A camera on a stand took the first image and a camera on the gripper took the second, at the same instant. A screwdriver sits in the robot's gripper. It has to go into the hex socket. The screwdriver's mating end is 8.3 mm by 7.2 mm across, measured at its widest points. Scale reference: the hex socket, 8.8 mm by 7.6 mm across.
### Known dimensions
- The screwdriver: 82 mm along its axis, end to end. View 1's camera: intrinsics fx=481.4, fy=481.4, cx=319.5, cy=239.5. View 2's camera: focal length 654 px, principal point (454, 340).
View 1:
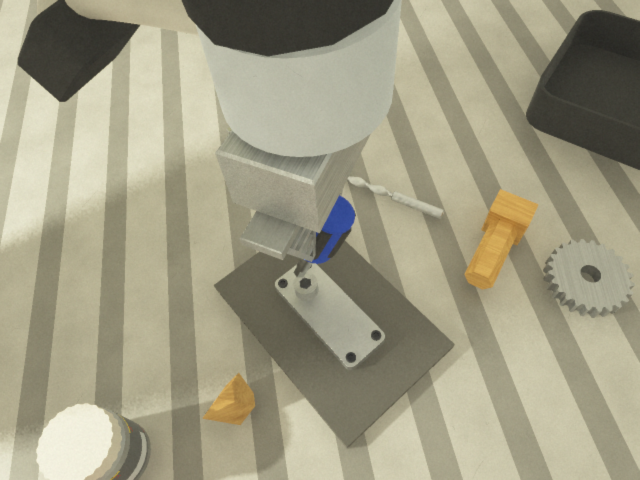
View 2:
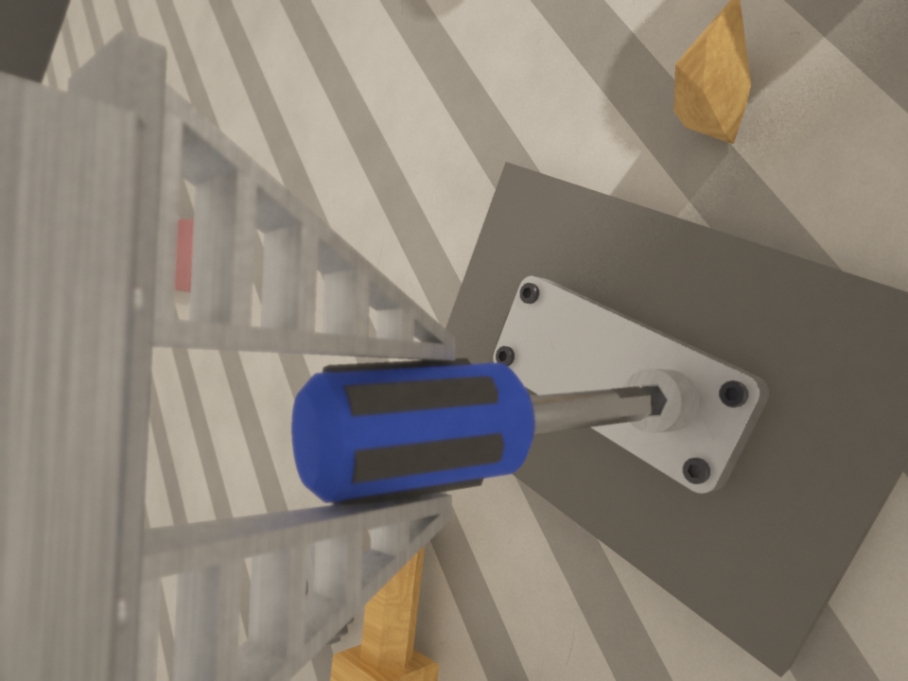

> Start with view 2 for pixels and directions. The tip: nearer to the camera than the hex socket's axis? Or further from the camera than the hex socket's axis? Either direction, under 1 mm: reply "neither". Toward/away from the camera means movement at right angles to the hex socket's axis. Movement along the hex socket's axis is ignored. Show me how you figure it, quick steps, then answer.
View 2: tip at (641, 403), hex socket at (650, 400)
View 1: tip at (299, 272), hex socket at (305, 282)
Let g be the gap along the axis, d the offset away from view 2's camera, and s the offset downward in view 2
s ≈ 0.6 mm
In view 2 it looks 2.1 mm out along the axis: 0.45 g + 0.9 d = 2.1
In view 1 it looks 7.2 mm out along the axis: 0.44 g - 0.47 d + 0.76 s = 7.2
Solving: g = 11.6 mm, d = -3.5 mm
Answer: nearer
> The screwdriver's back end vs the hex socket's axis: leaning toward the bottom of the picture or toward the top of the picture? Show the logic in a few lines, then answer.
Tip at (641, 403)
50 mm back along its center line: (459, 422)
If it were straight, that would be at (512, 406)
The difference has a component of 16.5 px toward the bottom of the picture
At about 5.21 px/mm, that's 16.5 / 5.21 = 3.2 mm
Its back end leans asin(3.2 / 50) = 4° that way, so its tip points toward the top of the picture
Answer: down
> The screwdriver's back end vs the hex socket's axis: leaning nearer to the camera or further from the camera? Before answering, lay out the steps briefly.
Tip at (641, 403)
50 mm back along its center line: (459, 422)
If it were straight, that would be at (512, 406)
The difference has a component of 61.2 px further from the camera
At about 3.94 px/mm, that's 61.2 / 3.94 = 15.5 mm
Its back end leans asin(15.5 / 50) = 18° that way, so its tip points nearer to the camera
Answer: further
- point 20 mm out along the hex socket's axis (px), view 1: (302, 269)
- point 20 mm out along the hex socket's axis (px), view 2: (610, 401)
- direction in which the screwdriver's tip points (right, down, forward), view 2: [0.87, -0.03, 0.49]
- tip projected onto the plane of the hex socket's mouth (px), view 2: (662, 402)
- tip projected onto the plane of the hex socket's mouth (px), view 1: (301, 280)
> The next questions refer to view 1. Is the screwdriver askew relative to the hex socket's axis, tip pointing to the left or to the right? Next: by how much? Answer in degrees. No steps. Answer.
left, 17 degrees
